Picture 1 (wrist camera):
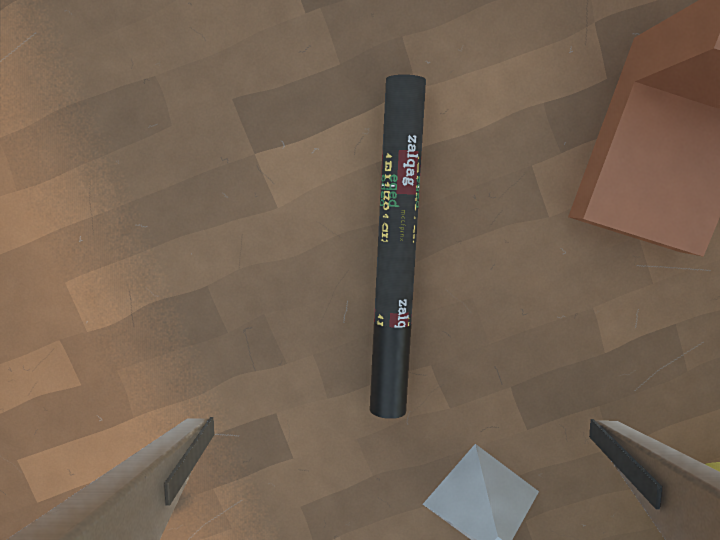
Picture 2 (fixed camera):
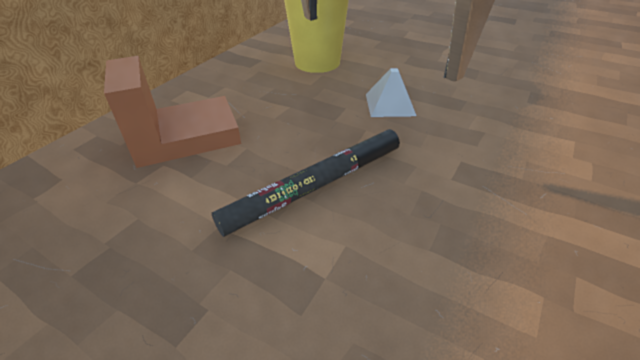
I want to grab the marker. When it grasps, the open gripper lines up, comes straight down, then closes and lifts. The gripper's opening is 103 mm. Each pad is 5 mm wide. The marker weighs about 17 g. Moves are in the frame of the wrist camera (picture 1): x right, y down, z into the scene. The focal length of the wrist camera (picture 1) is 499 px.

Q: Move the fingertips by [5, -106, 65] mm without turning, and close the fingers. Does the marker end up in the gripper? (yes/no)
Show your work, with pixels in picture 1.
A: Open fingertips: [272, 114] and [527, 114]
Their height above the table: 8 mm
Way in: clear.
The fingers overlap it by 8 mm from their tips.
Width at the pads: 15 mm
Once gripped, the pads press on it head-on.
Weight: about 17 g
Center of mass: [396, 254], 57 mm horizontally from the middle of where it's gripped
The pads can hold that.
Answer: yes
